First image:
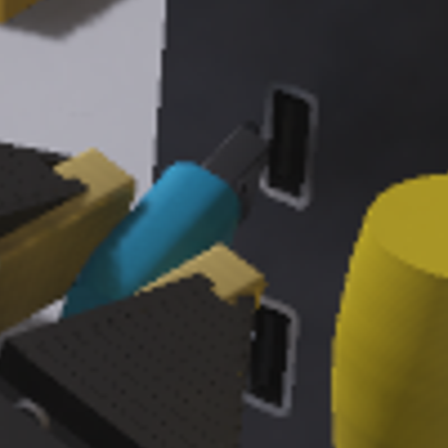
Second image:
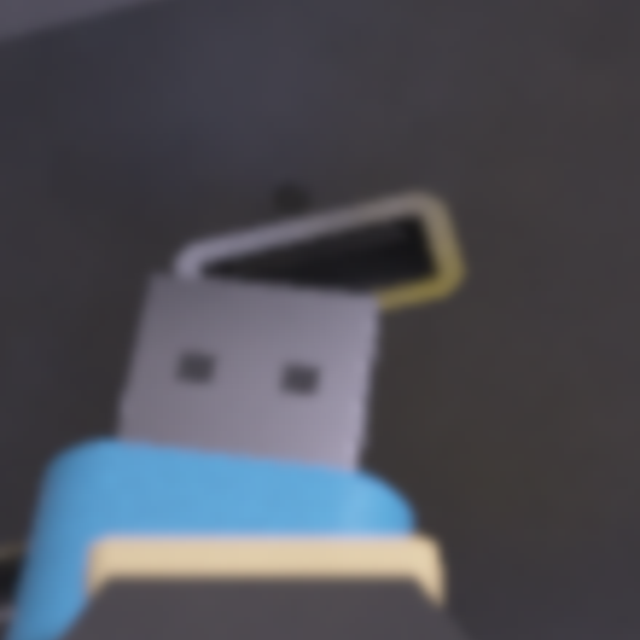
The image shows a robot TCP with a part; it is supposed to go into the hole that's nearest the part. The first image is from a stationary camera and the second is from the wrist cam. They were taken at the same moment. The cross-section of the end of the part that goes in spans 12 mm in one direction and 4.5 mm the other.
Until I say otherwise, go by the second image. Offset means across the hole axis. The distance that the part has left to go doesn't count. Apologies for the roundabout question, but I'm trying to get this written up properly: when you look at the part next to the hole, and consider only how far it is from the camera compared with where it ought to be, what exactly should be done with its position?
Move it farther from the camera
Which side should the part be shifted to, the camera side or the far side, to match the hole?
The far side, 1.8 mm.
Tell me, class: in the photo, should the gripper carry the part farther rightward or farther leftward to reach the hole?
It should carry it farther rightward.
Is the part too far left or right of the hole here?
left
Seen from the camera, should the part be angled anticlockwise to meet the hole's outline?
Yes
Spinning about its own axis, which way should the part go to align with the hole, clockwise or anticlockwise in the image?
It should go anticlockwise.
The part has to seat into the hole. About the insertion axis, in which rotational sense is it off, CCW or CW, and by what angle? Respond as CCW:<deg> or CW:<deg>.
CW:17
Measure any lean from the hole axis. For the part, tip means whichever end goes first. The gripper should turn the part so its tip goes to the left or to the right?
So the tip goes to the left.
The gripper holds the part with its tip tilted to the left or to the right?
The tip is tilted to the right.
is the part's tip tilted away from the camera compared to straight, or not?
no
